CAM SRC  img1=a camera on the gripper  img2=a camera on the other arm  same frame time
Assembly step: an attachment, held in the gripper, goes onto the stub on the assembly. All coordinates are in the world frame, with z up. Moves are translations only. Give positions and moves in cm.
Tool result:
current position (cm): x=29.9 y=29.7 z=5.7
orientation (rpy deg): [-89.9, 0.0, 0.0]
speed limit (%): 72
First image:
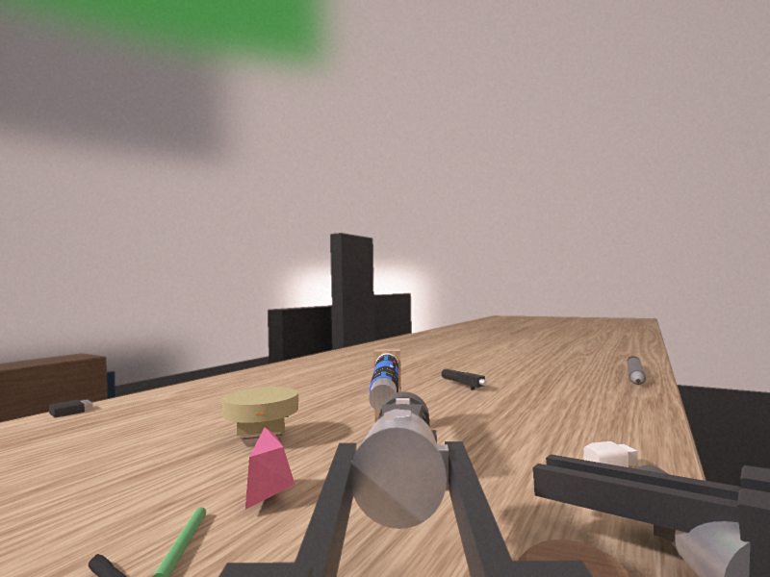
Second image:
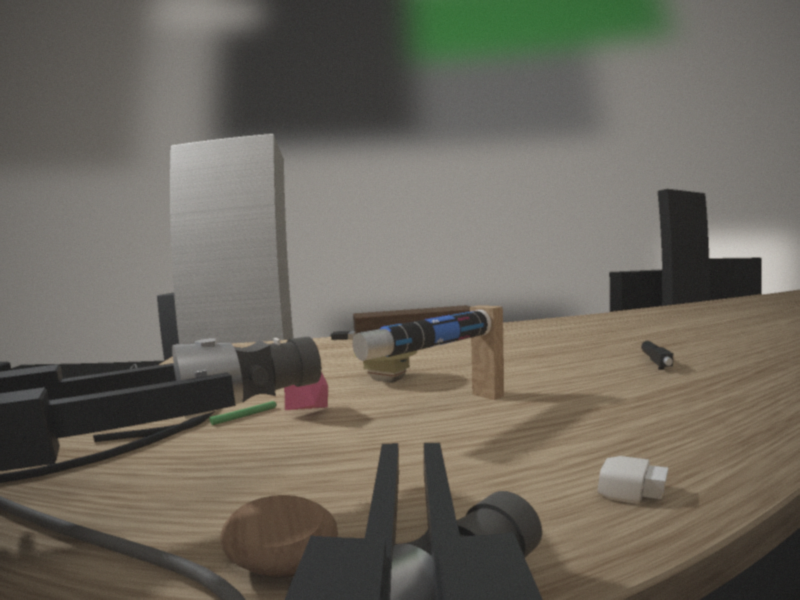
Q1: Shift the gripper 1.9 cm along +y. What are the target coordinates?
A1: x=29.9 y=31.6 z=5.7
